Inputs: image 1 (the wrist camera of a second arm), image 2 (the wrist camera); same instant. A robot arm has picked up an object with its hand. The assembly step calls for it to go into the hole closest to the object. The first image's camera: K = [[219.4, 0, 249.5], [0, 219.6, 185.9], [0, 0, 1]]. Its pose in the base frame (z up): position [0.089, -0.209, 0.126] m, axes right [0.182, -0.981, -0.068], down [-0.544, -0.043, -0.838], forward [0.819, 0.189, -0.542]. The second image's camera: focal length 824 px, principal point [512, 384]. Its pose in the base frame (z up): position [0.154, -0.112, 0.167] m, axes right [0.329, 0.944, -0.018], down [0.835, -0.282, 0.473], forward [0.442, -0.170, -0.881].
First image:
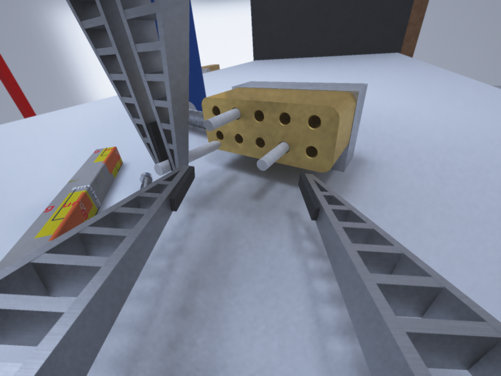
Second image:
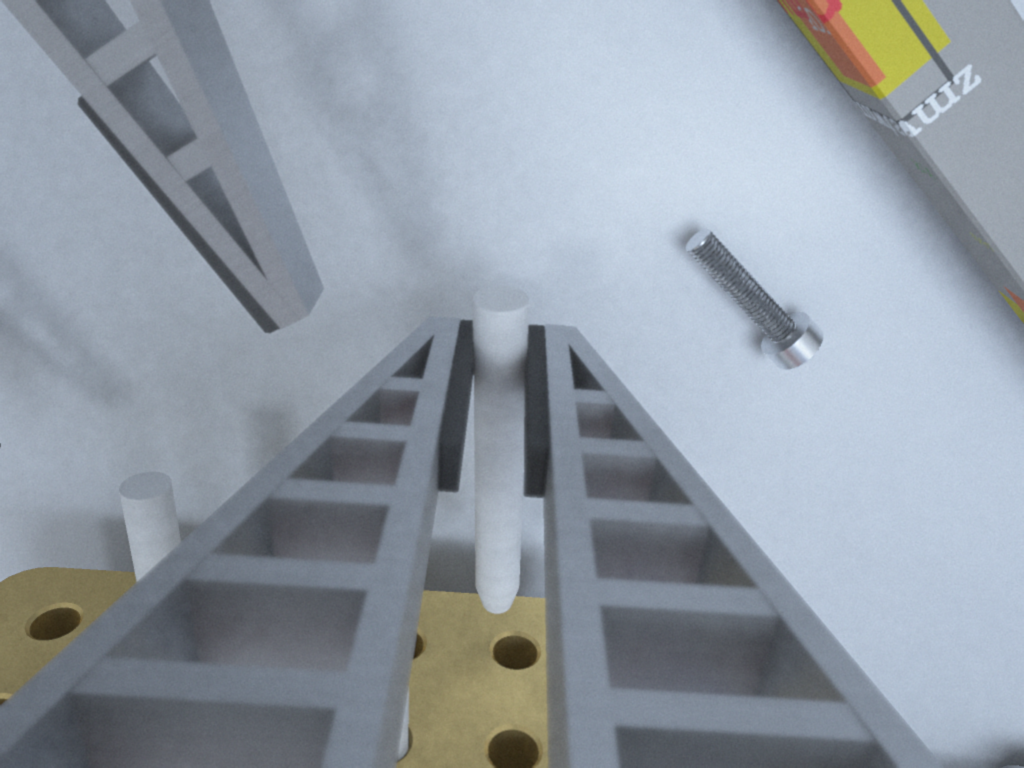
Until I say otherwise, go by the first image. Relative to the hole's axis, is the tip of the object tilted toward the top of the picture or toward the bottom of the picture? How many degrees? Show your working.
Tip at [218, 144]
50 mm back along its center line: [168, 165]
If it were straight, that would be at [168, 171]
The difference has a component of 4.9 px toward the top of the picture
At about 1.62 px/mm, that's 4.9 / 1.62 = 3.0 mm
Its rear end leans asin(3.0 / 50) = 3° that way, so its tip points toward the bottom of the picture
Final answer: down, 3°

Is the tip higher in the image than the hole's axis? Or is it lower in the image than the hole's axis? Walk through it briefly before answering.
Tip at [218, 144], hole at [219, 135]
Gap along the axis ≈ 6.5 mm
Pushed straight in, it lands at [223, 141]
Its miss has a component of 6.9 px toward the bottom of the picture
Scale that way ≈ 1.26 px/mm
Offset = 6.9 / 1.26 = 5.5 mm
Final answer: lower

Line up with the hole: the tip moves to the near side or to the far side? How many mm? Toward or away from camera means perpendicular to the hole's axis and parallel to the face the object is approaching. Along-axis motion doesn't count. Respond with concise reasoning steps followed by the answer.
The first image: tip at [218, 144], hole at [219, 135]
The second image: tip at [497, 601], hole at [515, 649]
Let g be the gap along the axis, d the offset away from the first image's camera, and s the offset downward in the first image
s ≈ 5.4 mm
In the first image it looks 3.8 mm out along the axis: 0.72 g + 0.69 d - 0.01 s = 3.8
In the second image it looks -3.8 mm across the axis (right is positive): 0.85 d - 0.52 s = -3.8
Solving: g = 6.5 mm, d = -1.2 mm
Final answer: far side, 1.2 mm
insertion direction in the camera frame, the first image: [0.55, -0.48, 0.68]
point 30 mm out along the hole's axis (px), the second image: [529, 506]
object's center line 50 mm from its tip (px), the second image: [500, 350]
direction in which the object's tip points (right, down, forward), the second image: [-0.02, 0.83, 0.55]
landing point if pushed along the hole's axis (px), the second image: [495, 629]

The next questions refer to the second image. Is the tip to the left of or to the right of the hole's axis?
left

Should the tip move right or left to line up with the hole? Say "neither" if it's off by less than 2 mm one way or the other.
right
